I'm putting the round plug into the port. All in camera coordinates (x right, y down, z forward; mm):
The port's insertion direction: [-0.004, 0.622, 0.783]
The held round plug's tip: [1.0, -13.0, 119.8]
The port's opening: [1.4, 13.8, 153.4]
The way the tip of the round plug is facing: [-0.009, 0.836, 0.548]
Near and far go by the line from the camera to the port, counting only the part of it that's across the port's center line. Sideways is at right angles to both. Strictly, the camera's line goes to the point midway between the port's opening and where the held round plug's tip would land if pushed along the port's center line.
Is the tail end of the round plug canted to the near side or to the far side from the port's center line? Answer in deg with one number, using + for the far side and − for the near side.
+18
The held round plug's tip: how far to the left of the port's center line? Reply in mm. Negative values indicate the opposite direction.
+1
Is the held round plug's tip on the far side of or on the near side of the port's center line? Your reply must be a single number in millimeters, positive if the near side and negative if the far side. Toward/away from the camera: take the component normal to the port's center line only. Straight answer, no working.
0
